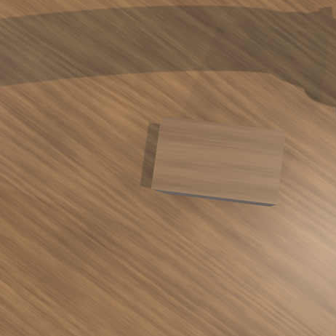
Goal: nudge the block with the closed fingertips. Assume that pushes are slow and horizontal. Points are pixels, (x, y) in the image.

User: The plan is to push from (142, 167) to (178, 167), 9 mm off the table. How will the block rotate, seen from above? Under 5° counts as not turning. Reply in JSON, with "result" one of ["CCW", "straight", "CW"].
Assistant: {"result": "straight"}
